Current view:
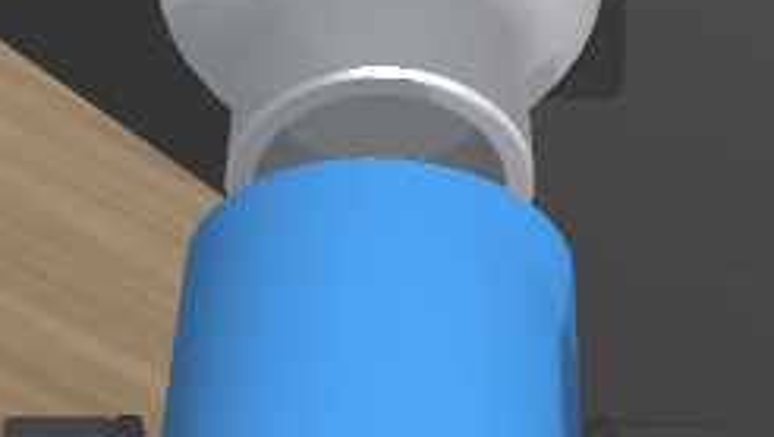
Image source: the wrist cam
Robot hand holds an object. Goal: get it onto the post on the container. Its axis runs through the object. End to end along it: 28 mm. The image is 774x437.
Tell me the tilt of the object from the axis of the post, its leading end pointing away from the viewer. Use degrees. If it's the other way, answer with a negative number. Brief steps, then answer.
If it were straight, the object would be seen about 47° from end-on
It's seen about 56° from end-on
Its back end leans 56 - 47 = 9° away from the viewer, so its leading end points toward the viewer
So: -9
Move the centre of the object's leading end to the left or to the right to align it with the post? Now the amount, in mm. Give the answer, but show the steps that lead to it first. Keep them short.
Leading end at [379, 274], post at [380, 190]
Gap along the axis ≈ 8.4 mm
Pushed straight on, it lands at [380, 190]
Its miss has a component of 0.3 px to the right
Scale that way ≈ 13.07 px/mm
Offset = 0.3 / 13.07 = 0.0 mm
So: 0.0 mm
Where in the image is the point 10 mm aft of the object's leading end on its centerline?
[373, 401]
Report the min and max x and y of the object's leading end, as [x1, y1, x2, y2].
[187, 154, 573, 380]
